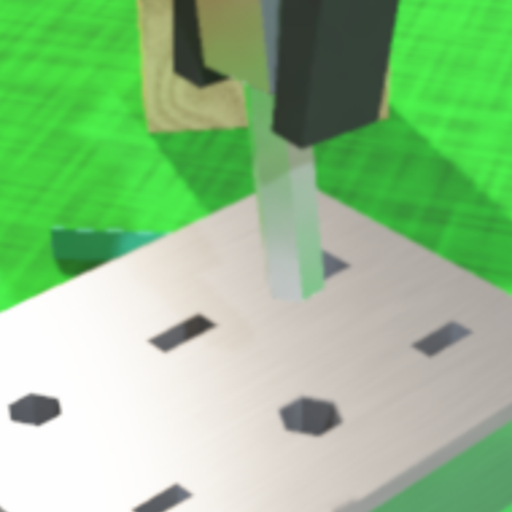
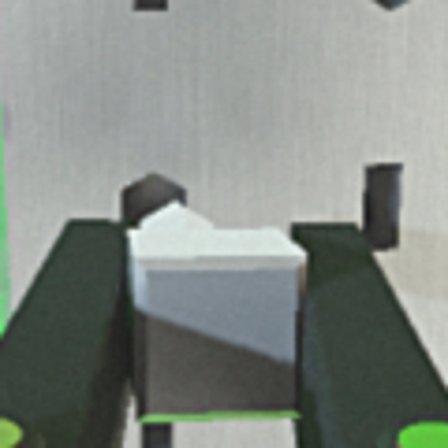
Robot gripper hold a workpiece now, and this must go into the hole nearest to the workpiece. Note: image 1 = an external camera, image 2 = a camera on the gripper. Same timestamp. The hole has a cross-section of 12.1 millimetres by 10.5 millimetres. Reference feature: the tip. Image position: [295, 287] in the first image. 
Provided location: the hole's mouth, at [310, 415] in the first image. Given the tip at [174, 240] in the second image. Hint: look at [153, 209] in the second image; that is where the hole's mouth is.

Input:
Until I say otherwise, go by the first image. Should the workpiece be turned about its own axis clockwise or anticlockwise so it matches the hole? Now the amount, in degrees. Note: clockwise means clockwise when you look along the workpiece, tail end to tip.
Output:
anticlockwise, 1 degree
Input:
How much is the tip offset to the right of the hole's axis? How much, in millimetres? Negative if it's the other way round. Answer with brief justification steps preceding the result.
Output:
Tip at [295, 287], hole at [310, 415]
Gap along the axis ≈ 26.2 mm
Pushed straight in, it lands at [293, 411]
Its miss has a component of 17.2 px to the left
Scale that way ≈ 5.49 px/mm
Offset = 17.2 / 5.49 = 3.1 mm
Answer: -3.1
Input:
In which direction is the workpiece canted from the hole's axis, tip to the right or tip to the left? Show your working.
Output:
Tip at [295, 287]
30 mm back along its center line: [278, 123]
If it were straight, that would be at [298, 121]
The difference has a component of 19.0 px to the left
At about 6.4 px/mm, that's 19.0 / 6.4 = 3.0 mm
Its tail end leans asin(3.0 / 30) = 6° that way, so its tip points to the right
Answer: right
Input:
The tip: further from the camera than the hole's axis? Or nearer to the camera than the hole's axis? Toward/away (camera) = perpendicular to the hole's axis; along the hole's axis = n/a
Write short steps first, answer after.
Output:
The first image: tip at [295, 287], hole at [310, 415]
The second image: tip at [174, 240], hole at [153, 209]
Let g be the gap along the axis, d the offset away from the first image's camera, and s the offset to the right in the first image
s ≈ -3.1 mm
In the first image it looks 21.5 mm out along the axis: 0.79 g + 0.61 d = 21.5
In the second image it looks 2.9 mm across the axis (right is positive): 0.73 d - 0.68 s = 2.9
Solving: g = 26.4 mm, d = 1.1 mm
Answer: further
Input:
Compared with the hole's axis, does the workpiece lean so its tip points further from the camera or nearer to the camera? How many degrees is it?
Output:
further, 1 degree
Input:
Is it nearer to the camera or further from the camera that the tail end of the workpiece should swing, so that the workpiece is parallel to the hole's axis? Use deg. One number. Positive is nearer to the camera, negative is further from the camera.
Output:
-1
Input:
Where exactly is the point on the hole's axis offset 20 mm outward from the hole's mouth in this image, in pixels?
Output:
[312, 322]
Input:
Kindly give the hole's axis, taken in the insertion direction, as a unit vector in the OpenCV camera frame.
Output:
[-0.01, 0.69, 0.72]
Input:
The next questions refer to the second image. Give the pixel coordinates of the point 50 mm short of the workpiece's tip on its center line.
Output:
[212, 323]
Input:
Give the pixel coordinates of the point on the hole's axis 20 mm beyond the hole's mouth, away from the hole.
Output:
[152, 240]
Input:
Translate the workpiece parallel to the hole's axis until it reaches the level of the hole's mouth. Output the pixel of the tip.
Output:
[172, 200]
